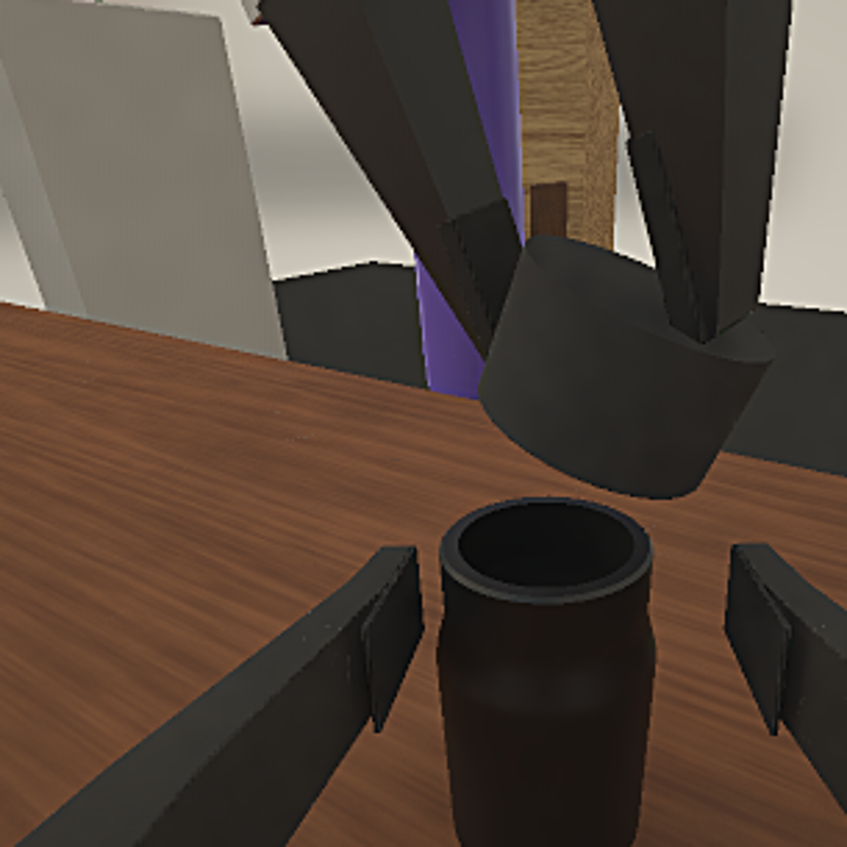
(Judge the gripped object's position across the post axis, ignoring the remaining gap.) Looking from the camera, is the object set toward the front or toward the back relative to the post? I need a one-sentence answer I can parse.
It is set toward the back.
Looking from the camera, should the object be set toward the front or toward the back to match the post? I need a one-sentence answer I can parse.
It should be set toward the front.
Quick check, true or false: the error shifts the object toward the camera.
False
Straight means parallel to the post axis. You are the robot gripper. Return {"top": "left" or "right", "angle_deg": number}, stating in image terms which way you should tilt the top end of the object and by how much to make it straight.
{"top": "left", "angle_deg": 21}
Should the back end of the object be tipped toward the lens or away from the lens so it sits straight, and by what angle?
Away from the lens, 4°
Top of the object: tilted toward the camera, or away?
Toward
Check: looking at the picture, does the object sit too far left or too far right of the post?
Too far right
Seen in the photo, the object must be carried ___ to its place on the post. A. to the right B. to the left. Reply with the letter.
B
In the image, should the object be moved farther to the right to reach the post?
No
